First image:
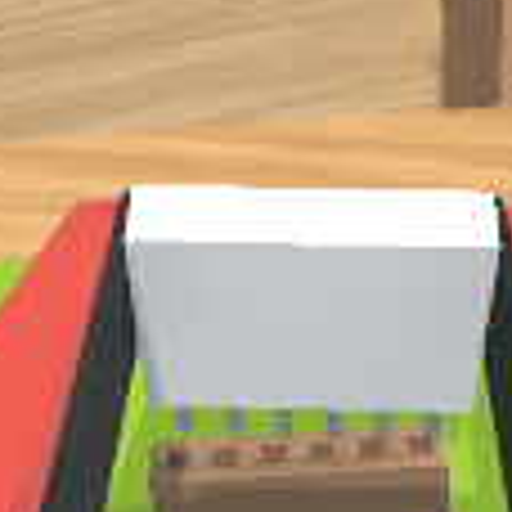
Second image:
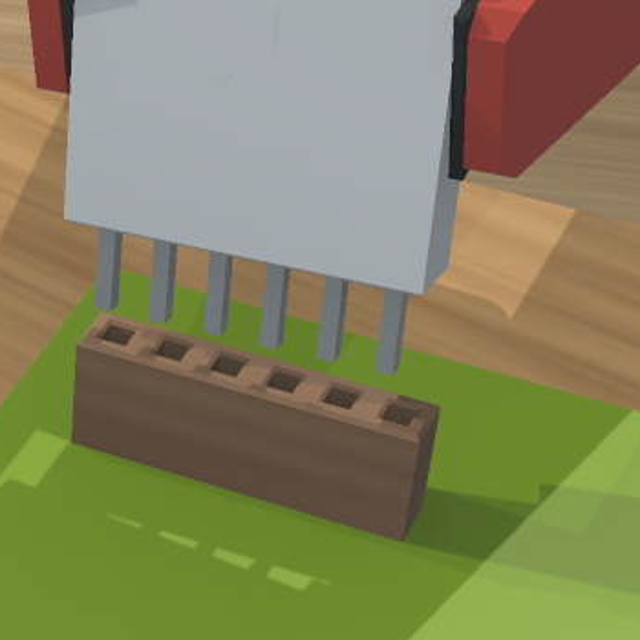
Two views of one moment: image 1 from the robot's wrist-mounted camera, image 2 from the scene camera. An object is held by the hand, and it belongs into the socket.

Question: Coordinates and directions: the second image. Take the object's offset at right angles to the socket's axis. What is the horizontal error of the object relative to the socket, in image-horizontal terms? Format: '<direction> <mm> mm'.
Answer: left 1.4 mm
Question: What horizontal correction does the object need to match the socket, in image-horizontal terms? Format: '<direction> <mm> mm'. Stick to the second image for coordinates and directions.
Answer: right 1.4 mm
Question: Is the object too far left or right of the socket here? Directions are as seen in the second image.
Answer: left
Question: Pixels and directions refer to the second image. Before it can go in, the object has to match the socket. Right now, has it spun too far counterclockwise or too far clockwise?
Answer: clockwise
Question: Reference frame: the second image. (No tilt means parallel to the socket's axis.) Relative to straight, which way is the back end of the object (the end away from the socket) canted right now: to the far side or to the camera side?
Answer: Far side
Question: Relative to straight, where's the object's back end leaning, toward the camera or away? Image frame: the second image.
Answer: It's leaning away from the camera.
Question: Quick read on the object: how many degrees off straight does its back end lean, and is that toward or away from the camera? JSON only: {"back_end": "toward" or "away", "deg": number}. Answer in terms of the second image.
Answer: {"back_end": "away", "deg": 12}
